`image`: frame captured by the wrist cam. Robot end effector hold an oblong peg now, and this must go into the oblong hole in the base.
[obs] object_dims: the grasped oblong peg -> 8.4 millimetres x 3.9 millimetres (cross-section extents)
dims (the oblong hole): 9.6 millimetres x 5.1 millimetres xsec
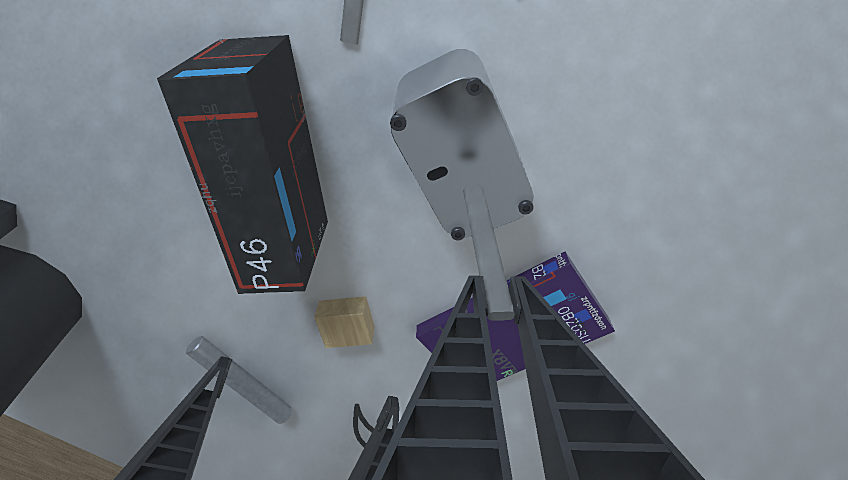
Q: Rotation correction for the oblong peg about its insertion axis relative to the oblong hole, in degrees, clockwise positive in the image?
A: -27
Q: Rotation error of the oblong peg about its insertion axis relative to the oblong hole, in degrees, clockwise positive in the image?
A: +27
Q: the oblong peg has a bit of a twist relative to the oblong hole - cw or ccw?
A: cw
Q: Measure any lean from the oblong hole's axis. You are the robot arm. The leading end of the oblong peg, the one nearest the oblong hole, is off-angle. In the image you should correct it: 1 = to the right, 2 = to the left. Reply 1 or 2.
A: 1
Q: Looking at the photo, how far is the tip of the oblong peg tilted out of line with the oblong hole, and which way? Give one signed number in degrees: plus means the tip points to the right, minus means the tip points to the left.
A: -3°
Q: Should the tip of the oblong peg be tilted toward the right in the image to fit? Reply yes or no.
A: yes
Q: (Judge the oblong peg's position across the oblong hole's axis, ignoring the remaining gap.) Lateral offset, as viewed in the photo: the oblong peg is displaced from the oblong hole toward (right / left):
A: Right
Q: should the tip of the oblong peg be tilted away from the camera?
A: yes
